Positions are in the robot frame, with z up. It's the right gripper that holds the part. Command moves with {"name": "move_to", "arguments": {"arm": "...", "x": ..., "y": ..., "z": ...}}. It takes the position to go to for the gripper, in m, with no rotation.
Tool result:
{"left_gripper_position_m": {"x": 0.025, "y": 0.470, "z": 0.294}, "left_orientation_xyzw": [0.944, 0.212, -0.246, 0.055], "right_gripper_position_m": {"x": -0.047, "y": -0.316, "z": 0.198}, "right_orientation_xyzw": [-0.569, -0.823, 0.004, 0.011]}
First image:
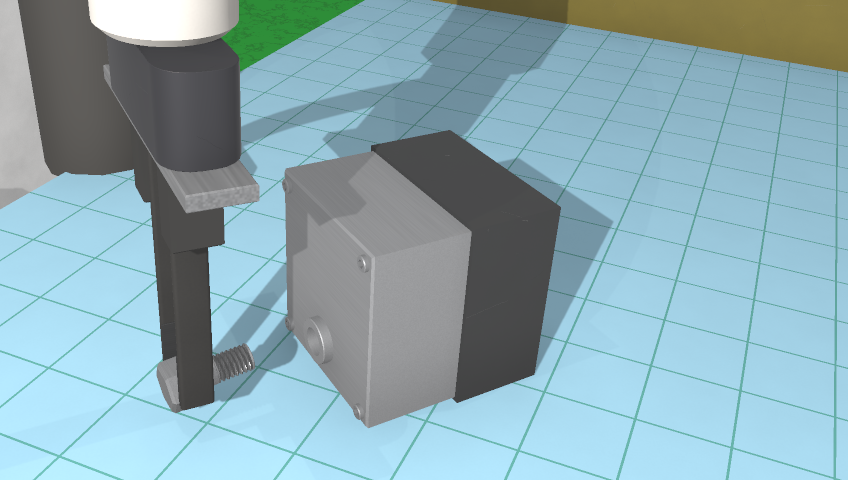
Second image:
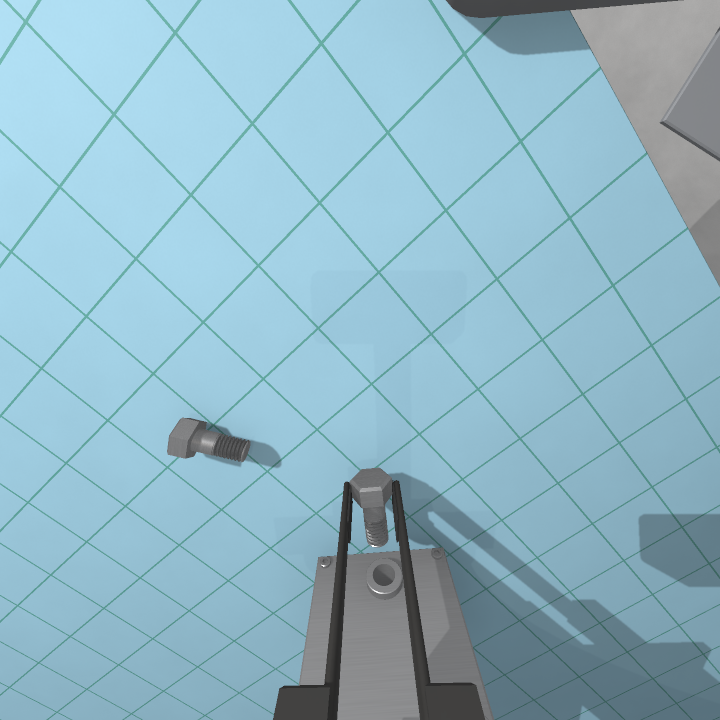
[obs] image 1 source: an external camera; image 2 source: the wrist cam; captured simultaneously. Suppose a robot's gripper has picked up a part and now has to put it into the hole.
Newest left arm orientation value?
[0.944, 0.212, -0.246, 0.055]
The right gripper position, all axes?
{"x": -0.047, "y": -0.316, "z": 0.198}
